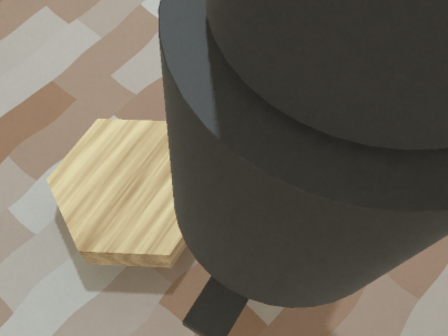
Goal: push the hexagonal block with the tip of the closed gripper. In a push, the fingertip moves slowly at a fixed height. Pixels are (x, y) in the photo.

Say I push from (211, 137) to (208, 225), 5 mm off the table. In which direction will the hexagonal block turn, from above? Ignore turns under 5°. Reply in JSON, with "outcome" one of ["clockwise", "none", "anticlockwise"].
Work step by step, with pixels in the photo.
In the photo, it goes mostly down.
The center of mass is at (133, 191). Projected to the push's height, it's at (134, 195).
The push's line passes right of the center of mass.
Pushing down, right of the center of mass, turns it clockwise.
Answer: {"outcome": "clockwise"}
